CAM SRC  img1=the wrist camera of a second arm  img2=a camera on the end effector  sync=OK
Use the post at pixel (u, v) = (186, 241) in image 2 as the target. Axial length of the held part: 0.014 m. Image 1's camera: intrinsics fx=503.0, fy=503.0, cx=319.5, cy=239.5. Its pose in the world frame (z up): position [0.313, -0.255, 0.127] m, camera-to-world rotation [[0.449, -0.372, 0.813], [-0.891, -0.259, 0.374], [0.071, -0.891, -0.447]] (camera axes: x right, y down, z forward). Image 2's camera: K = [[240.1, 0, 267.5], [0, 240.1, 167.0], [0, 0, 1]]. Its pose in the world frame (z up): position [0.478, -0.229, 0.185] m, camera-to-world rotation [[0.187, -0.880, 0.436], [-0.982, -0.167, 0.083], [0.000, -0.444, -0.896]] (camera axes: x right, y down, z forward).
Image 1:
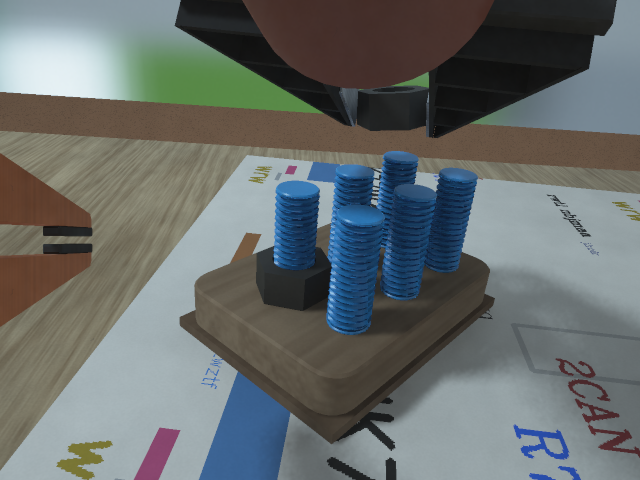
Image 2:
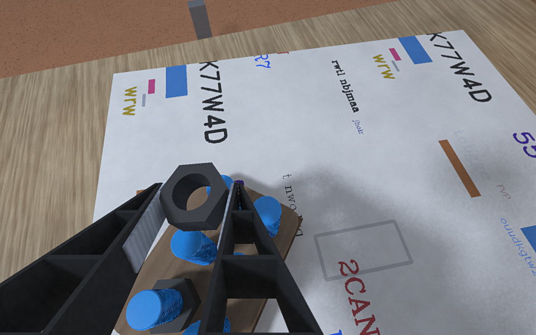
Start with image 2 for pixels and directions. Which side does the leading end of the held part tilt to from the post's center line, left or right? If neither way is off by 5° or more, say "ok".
right

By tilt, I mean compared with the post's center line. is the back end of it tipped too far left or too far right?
left

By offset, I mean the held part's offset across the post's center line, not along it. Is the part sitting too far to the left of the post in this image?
No

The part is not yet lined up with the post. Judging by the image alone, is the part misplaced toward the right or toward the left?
Toward the right

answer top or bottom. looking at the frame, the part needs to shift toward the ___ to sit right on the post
bottom
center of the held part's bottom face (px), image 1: (393, 124)
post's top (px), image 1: (355, 170)
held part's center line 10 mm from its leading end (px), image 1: (393, 99)
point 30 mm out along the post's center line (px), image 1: (363, 92)
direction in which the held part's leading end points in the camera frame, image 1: [0.06, 0.92, 0.38]
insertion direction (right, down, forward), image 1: [-0.07, 0.89, 0.45]
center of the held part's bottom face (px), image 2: (203, 202)
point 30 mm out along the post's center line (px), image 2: (162, 228)
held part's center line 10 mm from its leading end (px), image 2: (194, 194)
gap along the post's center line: 16.2 mm
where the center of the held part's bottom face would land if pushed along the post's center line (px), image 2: (211, 212)
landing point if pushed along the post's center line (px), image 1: (388, 163)

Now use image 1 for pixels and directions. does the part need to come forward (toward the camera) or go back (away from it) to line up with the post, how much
forward, 12.9 mm
